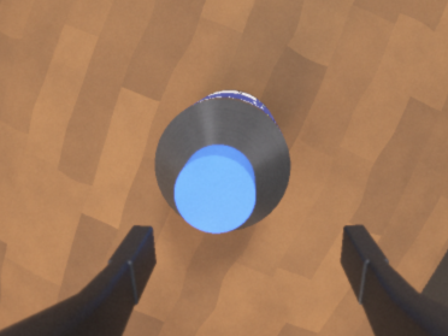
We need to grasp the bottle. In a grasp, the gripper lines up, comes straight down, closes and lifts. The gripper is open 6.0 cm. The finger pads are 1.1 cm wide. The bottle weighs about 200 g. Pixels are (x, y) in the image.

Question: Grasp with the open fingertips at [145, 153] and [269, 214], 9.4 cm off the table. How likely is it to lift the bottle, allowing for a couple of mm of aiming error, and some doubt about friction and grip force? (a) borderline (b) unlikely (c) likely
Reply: c
